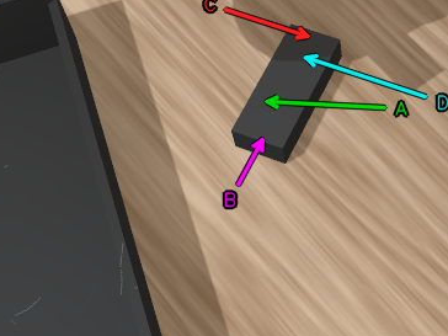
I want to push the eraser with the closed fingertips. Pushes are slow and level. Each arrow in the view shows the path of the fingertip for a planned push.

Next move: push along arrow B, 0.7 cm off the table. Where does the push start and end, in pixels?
From (238, 184) to (262, 139)

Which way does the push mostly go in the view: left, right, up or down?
up

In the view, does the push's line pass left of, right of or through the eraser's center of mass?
Through it

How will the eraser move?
It slides along with almost no turn.
